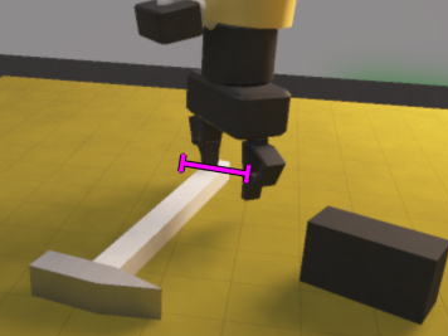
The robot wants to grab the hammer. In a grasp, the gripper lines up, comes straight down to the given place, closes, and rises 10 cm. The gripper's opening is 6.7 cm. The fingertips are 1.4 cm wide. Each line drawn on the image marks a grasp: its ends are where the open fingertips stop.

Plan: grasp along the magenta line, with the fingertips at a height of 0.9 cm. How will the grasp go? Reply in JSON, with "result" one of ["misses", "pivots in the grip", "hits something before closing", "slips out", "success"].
{"result": "pivots in the grip"}
